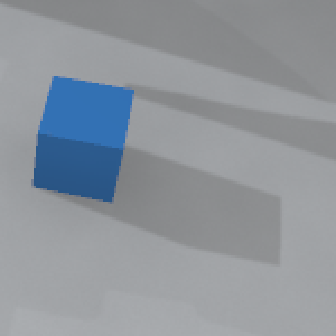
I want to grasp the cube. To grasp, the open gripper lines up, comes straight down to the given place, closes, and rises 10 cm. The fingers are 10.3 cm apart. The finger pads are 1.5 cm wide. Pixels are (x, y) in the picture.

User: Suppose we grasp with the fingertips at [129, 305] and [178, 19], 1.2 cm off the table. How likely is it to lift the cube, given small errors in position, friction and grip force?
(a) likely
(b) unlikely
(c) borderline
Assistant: c
